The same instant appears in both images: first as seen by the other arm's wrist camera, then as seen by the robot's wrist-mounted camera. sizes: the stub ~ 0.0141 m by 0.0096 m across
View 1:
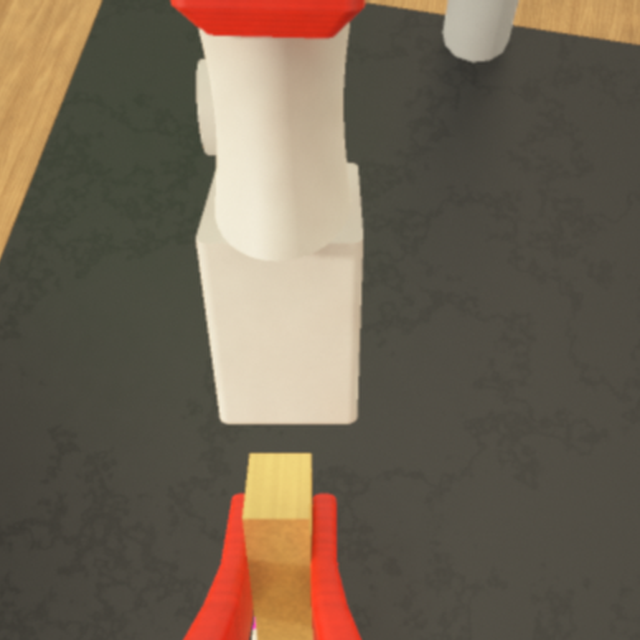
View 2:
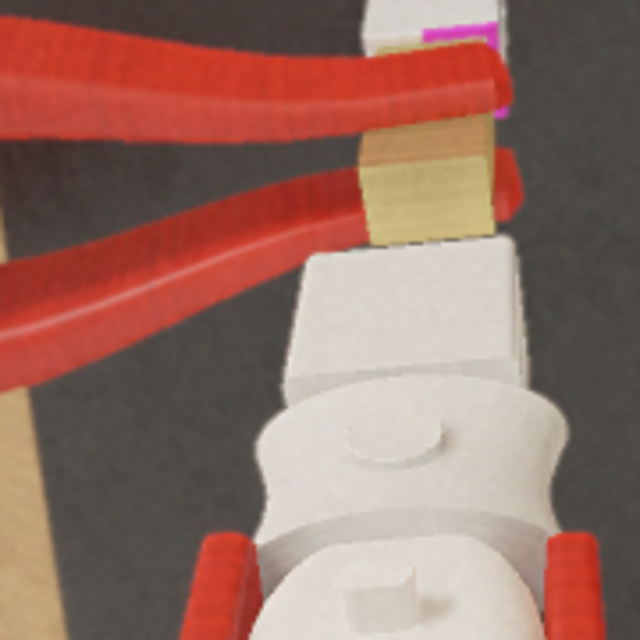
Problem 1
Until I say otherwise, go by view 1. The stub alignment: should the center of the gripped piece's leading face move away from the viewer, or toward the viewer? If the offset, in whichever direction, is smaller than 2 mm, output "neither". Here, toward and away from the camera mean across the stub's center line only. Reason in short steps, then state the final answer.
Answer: View 1: leading end at (291, 374), stub at (278, 484)
View 2: leading end at (420, 316), stub at (427, 201)
Let g be the gap along the axis, d the offset away from view 1's camera, and s the offset to the right in view 1
s ≈ 2.7 mm
In view 1 it looks 14.2 mm out along the axis: 0.72 g + 0.69 d - 0.01 s = 14.2
In view 2 it looks 0.1 mm across the axis (right is positive): 0.96 d + 0.27 s = 0.1
Solving: g = 20.4 mm, d = -0.7 mm
Answer: neither
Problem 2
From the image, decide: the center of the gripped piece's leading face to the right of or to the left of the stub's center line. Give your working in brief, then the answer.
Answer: Leading end at (291, 374), stub at (278, 484)
Gap along the axis ≈ 20.3 mm
Pushed straight on, it lands at (296, 486)
Its miss has a component of 18.0 px to the right
Scale that way ≈ 6.67 px/mm
Offset = 18.0 / 6.67 = 2.7 mm
Answer: right
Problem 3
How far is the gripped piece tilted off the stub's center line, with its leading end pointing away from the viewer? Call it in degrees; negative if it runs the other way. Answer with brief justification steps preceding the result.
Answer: Leading end at (291, 374)
30 mm back along its center line: (280, 126)
If it were straight, that would be at (280, 126)
The difference has a component of 0.1 px away from the viewer
At about 3.36 px/mm, that's 0.1 / 3.36 = 0.0 mm
Its tail end leans asin(0.0 / 30) = 0° that way
Answer: 0
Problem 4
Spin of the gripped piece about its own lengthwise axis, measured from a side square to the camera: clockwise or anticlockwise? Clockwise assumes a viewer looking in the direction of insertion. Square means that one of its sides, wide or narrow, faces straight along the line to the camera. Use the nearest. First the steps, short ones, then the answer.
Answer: Across its leading end, its midline runs from (228, 374) to (354, 374)
Square to the camera, that would run from (228, 376) to (354, 371)
So it's rolled about 4° clockwise
Answer: clockwise
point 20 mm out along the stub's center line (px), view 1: (270, 374)
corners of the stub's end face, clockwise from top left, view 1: (250, 453), (311, 453), (309, 518), (242, 518)
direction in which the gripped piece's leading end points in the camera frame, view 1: [0.00, 0.71, 0.70]
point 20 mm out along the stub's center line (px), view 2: (421, 290)
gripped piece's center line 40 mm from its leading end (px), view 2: (403, 564)
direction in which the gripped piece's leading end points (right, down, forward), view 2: [-0.01, -0.62, 0.79]
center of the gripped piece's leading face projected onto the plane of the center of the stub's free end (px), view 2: (426, 224)
